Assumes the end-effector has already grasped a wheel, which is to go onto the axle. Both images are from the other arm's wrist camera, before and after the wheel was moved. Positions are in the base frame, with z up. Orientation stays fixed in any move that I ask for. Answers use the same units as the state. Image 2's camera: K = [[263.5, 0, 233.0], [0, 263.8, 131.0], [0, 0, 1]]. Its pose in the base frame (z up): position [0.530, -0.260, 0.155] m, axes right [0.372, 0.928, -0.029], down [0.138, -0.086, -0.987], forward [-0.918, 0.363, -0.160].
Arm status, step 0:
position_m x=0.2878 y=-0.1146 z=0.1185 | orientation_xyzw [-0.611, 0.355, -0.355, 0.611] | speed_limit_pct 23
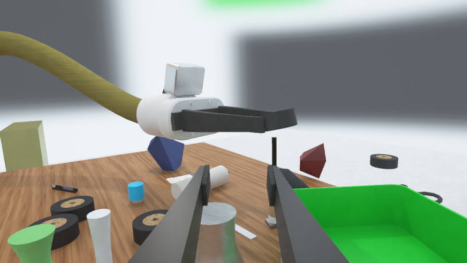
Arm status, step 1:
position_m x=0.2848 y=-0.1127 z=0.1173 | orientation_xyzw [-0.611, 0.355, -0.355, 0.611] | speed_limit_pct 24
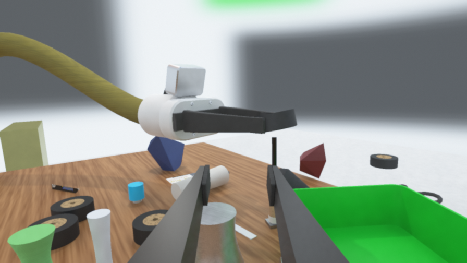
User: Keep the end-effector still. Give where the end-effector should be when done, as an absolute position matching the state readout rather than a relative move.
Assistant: x=0.2848 y=-0.1127 z=0.1173
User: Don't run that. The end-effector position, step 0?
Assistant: x=0.2878 y=-0.1146 z=0.1185
